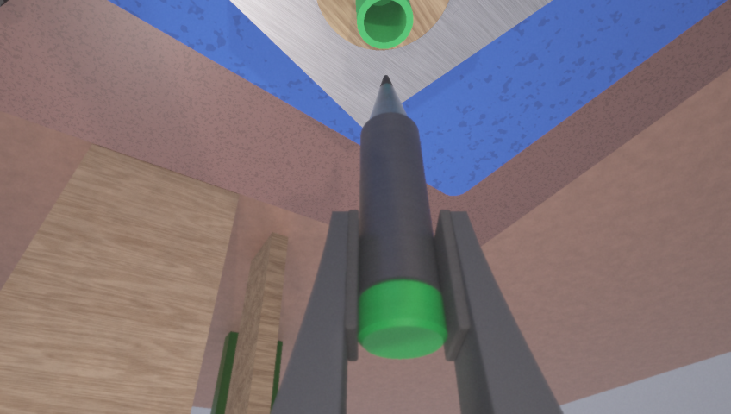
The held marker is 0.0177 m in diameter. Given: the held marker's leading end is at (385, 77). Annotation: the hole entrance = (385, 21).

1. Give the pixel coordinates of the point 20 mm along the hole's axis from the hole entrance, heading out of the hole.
(389, 44)
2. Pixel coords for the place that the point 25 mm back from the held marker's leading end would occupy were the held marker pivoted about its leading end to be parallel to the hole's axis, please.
(391, 120)
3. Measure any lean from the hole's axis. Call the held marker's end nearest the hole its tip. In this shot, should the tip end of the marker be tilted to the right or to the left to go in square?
It should be tilted to the left.
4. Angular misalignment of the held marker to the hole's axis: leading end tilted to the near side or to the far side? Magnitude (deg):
1 deg to the far side
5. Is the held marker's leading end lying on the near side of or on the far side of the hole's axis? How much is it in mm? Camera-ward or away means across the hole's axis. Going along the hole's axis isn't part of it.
0.4 mm to the far side
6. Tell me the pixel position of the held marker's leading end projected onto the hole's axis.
(393, 74)
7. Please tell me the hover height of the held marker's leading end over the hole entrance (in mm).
41.5
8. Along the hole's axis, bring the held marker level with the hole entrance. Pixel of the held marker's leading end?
(378, 24)
